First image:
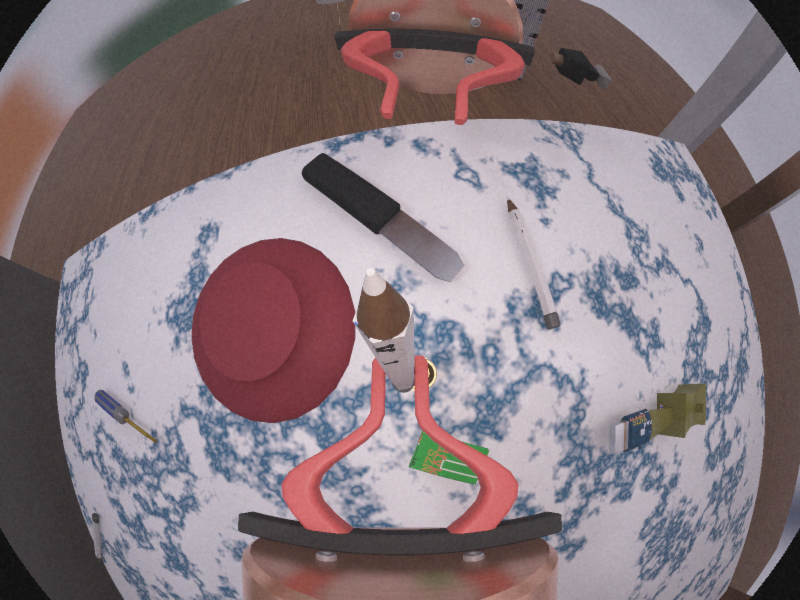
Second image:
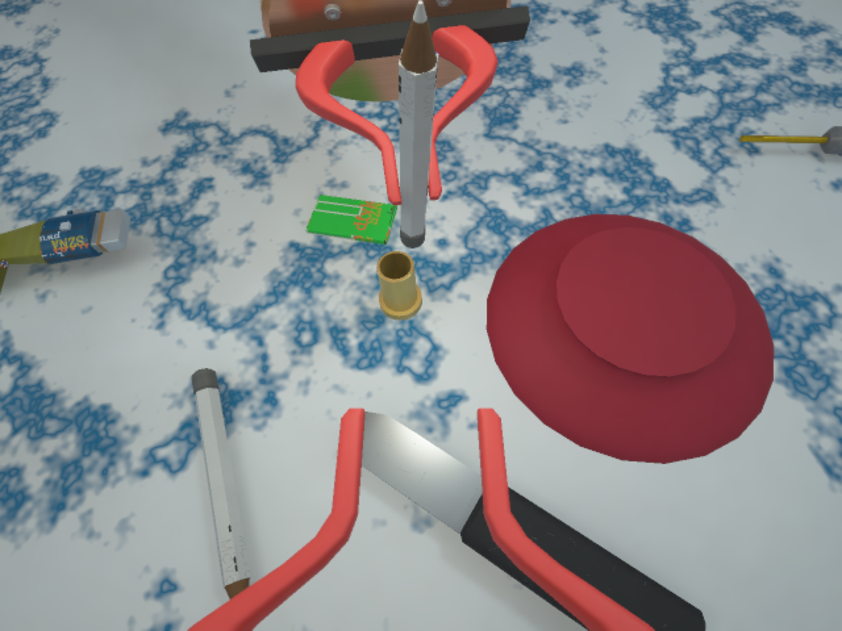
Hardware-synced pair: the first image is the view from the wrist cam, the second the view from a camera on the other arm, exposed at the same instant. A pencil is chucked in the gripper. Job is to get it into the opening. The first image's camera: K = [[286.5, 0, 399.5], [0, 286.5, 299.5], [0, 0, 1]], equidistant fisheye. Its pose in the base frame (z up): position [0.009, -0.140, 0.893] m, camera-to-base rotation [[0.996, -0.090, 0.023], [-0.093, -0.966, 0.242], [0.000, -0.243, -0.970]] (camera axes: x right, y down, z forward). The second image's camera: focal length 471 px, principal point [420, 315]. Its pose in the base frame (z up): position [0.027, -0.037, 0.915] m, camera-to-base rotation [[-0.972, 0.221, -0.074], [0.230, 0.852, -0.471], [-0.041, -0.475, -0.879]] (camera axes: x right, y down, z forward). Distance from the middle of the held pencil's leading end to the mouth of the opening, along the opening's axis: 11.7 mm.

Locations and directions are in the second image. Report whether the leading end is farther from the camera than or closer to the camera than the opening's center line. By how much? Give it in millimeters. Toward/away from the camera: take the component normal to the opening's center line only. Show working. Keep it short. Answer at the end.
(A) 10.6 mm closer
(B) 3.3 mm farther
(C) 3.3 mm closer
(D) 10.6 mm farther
Leading end at [412, 238], opening at [395, 265]
Gap along the axis ≈ 11.7 mm
Pushed straight in, it lands at [414, 256]
Its miss has a component of 6.8 px farther from the camera
Scale that way ≈ 2.09 px/mm
Offset = 6.8 / 2.09 = 3.3 mm
=> B
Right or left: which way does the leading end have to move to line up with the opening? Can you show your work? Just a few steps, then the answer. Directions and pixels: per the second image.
Leading end at [412, 238], opening at [395, 265]
Gap along the axis ≈ 11.7 mm
Pushed straight in, it lands at [414, 256]
Its miss has a component of 19.9 px right
Scale that way ≈ 2.54 px/mm
Offset = 19.9 / 2.54 = 7.8 mm
=> left
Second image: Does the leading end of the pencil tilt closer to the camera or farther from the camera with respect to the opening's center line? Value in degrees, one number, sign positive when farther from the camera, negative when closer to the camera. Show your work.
Leading end at [412, 238]
50 mm back along its center line: [415, 149]
If it were straight, that would be at [402, 128]
The difference has a component of 20.7 px closer to the camera
At about 2.53 px/mm, that's 20.7 / 2.53 = 8.2 mm
Its rear end leans asin(8.2 / 50) = 9° that way, so its leading end points farther from the camera
=> 9
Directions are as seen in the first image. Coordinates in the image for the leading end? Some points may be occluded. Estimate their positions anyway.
[403, 381]
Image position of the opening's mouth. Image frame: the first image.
[420, 374]
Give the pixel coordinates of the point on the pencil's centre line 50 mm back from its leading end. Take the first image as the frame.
[395, 356]
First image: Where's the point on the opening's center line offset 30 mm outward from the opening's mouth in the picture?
[427, 375]
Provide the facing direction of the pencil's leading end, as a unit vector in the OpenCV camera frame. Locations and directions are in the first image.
[0.05, 0.40, 0.92]
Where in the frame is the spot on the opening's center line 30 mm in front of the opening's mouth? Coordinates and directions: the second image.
[387, 215]
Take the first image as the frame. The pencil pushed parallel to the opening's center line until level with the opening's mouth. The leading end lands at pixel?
[403, 380]
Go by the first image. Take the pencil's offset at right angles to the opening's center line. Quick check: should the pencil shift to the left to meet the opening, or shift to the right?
It should shift to the right.
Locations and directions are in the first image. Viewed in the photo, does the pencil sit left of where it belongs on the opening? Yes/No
Yes
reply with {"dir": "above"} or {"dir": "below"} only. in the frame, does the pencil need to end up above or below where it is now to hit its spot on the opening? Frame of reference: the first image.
{"dir": "above"}
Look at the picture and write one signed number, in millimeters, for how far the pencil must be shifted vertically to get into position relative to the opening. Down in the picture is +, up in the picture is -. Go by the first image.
-3.1 mm
